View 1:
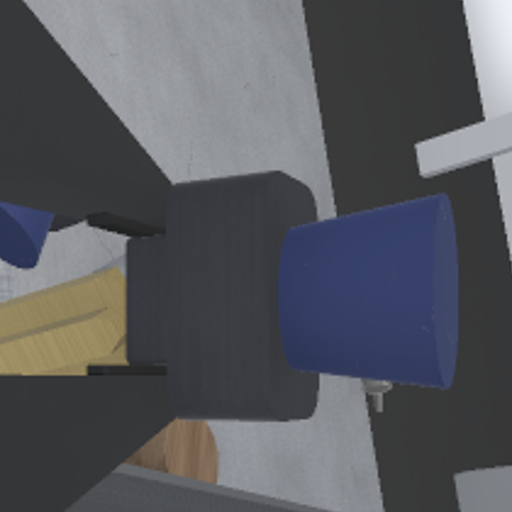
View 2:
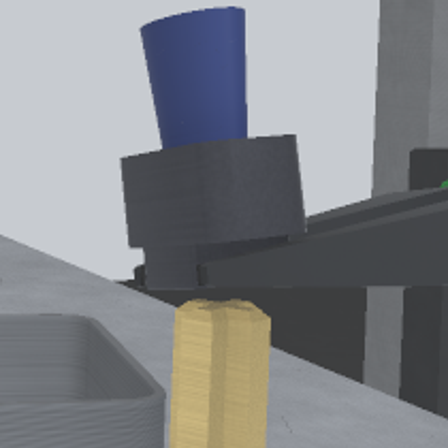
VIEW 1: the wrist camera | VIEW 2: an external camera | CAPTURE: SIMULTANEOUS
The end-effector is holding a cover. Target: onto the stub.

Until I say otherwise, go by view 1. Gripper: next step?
Swing the cover's tail end 11 degrees up in the image, pivoting on its leading end. Roll it 27 degrees counterclockwise, as seen from its tail end. Move the cover 2 mm toward the camera. Then guide it straight on.
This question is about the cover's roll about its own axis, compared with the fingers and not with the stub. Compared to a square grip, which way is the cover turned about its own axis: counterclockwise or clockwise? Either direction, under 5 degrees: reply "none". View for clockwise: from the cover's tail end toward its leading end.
none
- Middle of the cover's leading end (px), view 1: (158, 305)
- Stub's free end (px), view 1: (135, 314)
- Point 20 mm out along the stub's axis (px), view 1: (219, 291)
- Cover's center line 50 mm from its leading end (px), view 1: (410, 293)
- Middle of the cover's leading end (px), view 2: (219, 283)
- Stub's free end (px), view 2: (222, 304)
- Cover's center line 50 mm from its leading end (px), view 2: (194, 48)
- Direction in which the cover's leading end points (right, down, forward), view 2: [0.10, 0.99, -0.11]
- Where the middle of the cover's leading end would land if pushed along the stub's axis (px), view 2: (218, 305)
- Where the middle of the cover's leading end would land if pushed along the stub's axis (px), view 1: (139, 311)
